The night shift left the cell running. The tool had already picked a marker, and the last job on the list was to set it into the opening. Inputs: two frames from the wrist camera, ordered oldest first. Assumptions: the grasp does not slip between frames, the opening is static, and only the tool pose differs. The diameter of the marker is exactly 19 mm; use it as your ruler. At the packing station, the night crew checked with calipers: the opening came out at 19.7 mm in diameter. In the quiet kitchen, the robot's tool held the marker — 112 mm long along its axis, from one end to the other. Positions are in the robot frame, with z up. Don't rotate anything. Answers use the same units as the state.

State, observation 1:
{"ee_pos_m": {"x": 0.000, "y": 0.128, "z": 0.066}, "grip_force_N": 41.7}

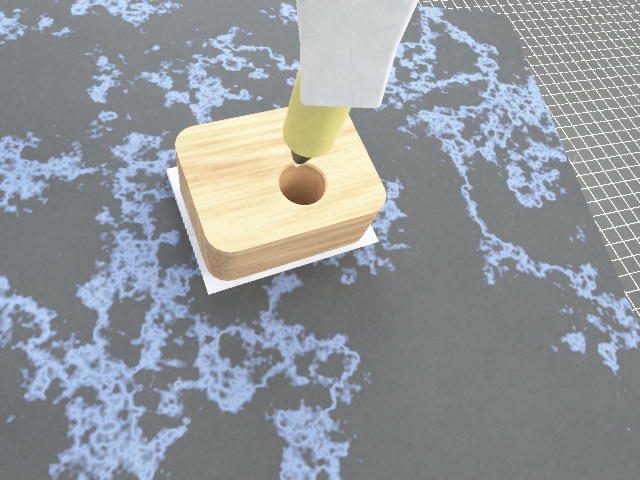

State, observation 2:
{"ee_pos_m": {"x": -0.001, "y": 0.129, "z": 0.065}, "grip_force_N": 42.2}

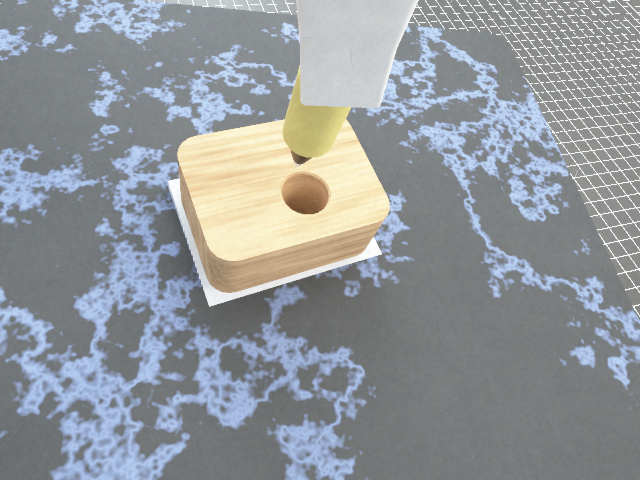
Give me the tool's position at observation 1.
{"x": 0.000, "y": 0.128, "z": 0.066}
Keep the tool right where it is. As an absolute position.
{"x": -0.001, "y": 0.129, "z": 0.065}
